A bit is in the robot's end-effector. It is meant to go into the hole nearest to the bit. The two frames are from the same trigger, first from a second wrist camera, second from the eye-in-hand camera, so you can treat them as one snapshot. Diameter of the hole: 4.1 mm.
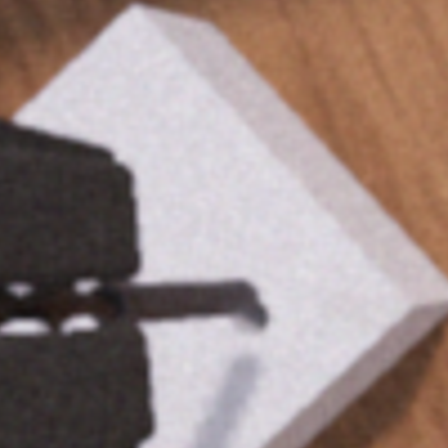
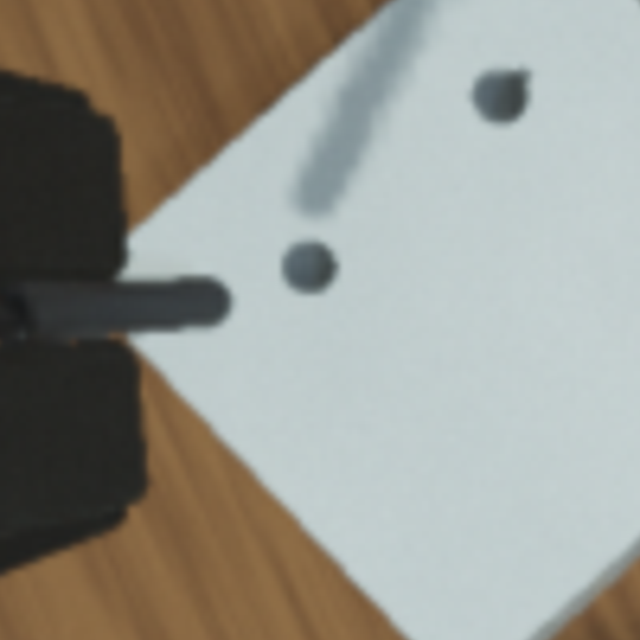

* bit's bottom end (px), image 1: (242, 297)
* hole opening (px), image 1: (250, 317)
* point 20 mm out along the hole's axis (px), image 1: (154, 330)
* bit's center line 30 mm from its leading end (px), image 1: (85, 307)
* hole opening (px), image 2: (309, 267)
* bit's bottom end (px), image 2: (209, 302)
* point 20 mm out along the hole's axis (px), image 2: (196, 264)
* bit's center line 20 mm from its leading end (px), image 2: (64, 311)
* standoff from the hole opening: 9 mm
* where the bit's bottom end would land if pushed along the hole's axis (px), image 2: (261, 301)
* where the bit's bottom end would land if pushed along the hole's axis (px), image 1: (283, 292)
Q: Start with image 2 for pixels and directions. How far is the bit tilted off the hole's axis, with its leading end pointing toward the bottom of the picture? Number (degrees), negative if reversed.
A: -1.3
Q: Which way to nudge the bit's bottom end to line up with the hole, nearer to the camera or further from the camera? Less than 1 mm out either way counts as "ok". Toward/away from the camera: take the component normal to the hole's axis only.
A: nearer
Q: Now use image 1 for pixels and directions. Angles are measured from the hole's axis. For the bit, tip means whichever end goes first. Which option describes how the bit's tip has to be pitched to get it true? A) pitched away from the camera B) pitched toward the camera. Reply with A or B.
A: B
